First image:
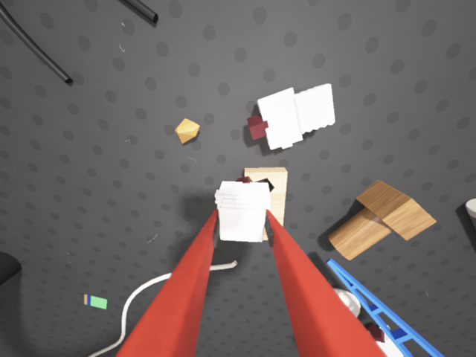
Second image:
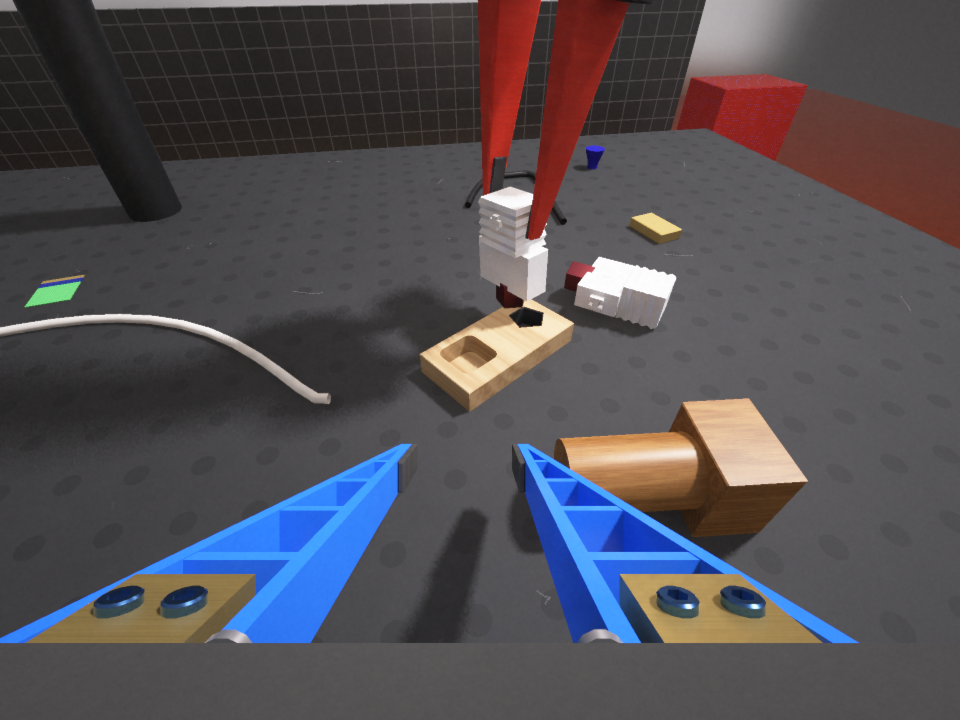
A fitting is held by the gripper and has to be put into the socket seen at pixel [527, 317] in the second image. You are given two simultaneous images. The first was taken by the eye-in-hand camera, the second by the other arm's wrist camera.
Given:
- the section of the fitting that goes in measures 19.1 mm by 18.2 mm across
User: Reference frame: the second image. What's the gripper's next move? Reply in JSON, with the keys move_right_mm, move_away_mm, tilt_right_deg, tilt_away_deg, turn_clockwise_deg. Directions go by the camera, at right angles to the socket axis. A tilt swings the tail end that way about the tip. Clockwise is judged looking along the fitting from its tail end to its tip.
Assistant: {"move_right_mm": 10.4, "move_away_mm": -15.3, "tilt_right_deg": 2, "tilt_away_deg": -2, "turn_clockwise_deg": -2}
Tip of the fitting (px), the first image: (245, 184)
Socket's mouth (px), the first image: (263, 187)
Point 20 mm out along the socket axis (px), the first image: (265, 197)
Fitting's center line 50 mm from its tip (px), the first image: (242, 213)
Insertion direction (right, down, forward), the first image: [0.03, -0.40, 0.92]
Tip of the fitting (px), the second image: (511, 301)
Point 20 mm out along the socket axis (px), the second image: (529, 289)
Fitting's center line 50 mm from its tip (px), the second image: (512, 224)
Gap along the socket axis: 1 mm
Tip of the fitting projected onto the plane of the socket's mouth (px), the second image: (511, 301)
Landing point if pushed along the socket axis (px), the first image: (245, 183)
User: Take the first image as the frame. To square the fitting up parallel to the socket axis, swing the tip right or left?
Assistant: Left
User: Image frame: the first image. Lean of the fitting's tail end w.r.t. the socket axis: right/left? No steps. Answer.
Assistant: Left
